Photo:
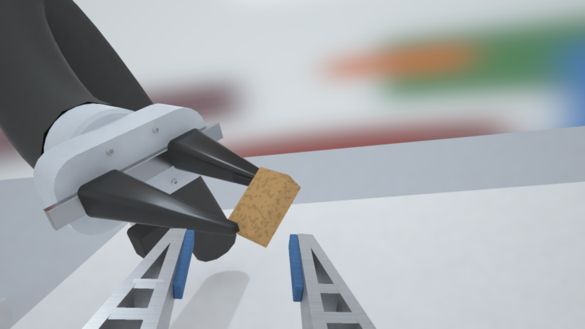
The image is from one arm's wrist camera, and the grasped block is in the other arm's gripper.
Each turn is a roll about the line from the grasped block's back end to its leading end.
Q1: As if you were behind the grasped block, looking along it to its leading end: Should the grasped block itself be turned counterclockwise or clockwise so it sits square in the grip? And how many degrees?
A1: 30 deg counterclockwise

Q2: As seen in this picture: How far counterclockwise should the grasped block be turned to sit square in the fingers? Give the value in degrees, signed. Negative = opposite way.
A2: -30

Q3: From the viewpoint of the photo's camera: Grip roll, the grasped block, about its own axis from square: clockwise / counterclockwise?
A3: Counterclockwise

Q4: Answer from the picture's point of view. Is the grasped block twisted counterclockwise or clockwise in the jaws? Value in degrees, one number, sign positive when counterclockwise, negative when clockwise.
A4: 30
